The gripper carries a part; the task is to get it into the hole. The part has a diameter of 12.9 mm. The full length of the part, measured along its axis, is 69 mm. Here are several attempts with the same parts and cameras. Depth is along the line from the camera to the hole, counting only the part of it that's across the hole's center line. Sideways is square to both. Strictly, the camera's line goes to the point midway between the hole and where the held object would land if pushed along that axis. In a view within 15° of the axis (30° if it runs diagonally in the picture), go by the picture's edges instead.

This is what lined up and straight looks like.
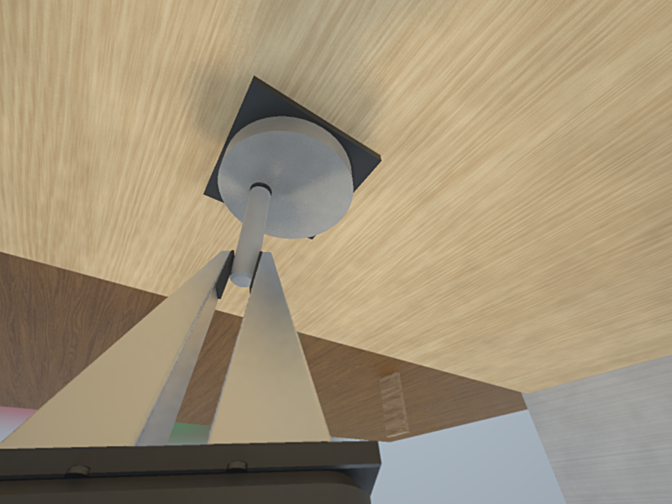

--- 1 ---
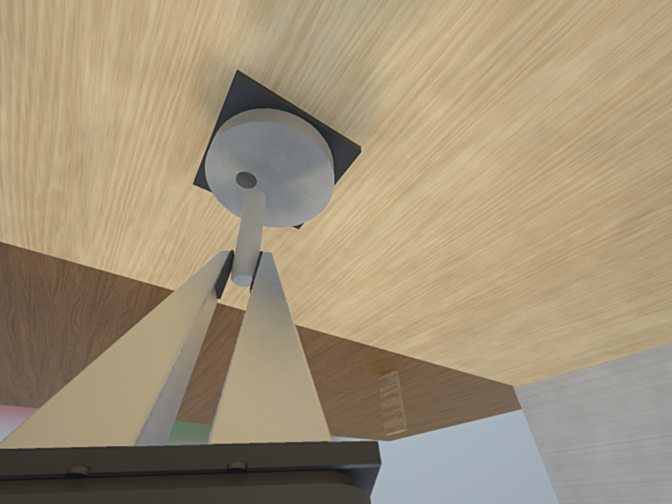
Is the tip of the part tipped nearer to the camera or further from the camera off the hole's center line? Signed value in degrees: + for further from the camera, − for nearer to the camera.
3
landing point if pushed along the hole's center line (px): (259, 180)

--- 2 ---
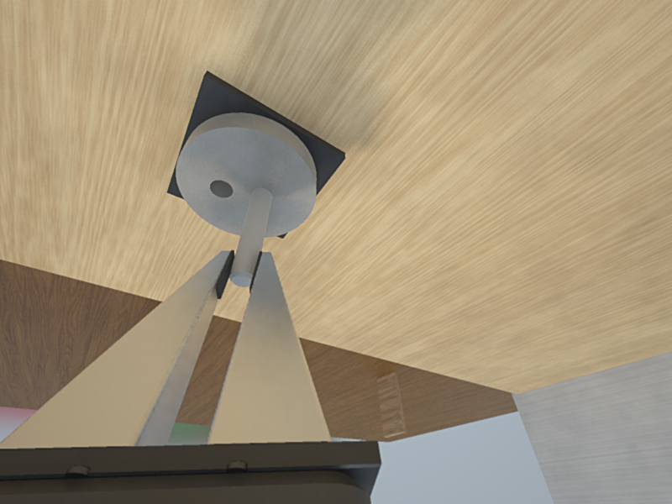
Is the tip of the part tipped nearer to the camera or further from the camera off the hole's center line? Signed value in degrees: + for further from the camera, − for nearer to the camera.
1
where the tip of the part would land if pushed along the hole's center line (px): (262, 193)

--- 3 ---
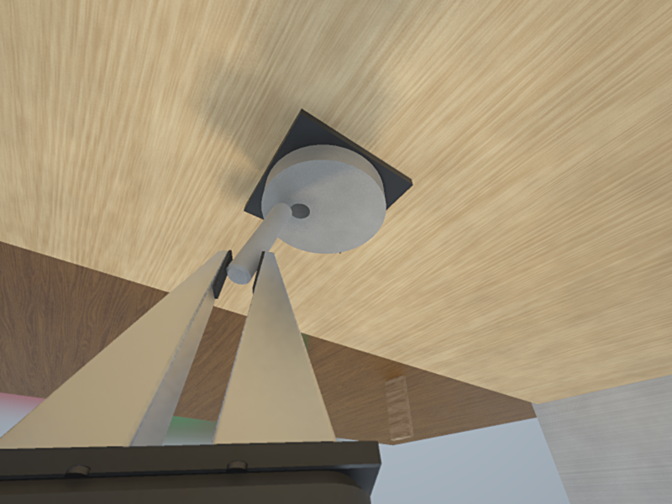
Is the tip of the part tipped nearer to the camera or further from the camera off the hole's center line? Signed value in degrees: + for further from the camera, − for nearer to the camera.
11
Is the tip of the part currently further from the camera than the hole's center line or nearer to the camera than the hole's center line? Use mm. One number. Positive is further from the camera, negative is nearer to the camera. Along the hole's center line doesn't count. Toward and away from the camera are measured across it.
-4
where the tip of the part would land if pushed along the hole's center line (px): (284, 204)

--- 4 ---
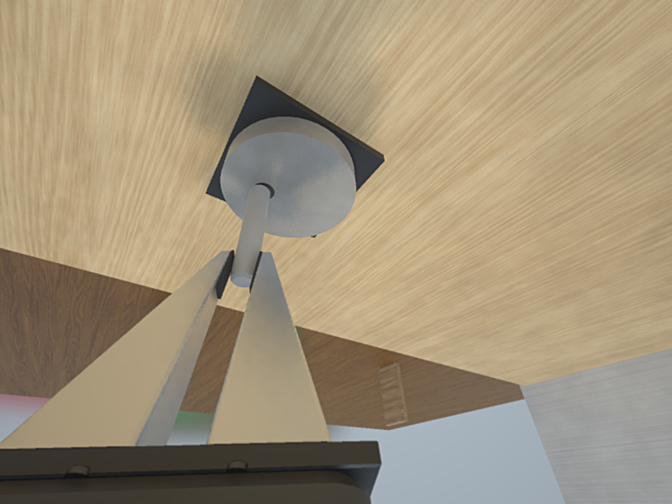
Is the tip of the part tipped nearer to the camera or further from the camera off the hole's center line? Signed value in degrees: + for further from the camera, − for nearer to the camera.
0
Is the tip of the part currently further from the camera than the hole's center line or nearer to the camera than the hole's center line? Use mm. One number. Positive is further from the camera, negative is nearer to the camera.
-1
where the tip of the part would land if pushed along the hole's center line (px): (260, 189)

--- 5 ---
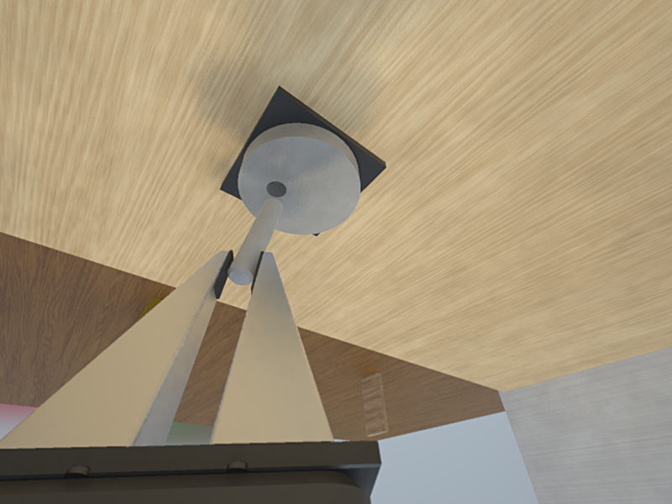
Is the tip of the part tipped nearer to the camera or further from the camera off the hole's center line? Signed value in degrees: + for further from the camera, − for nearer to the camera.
8
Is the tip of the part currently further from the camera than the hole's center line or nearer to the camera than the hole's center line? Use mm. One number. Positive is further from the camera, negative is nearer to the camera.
-2
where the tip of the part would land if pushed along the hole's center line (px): (276, 187)

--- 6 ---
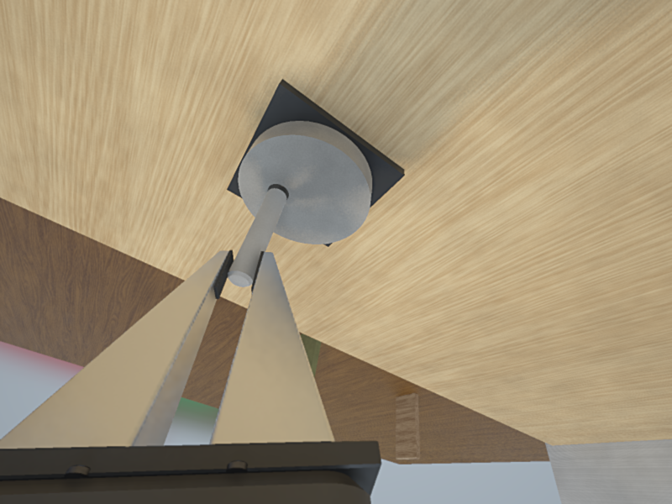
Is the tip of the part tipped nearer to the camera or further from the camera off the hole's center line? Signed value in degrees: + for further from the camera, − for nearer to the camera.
0
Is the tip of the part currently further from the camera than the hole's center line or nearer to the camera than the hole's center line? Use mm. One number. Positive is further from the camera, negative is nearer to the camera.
0
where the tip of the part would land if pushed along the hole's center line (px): (278, 192)
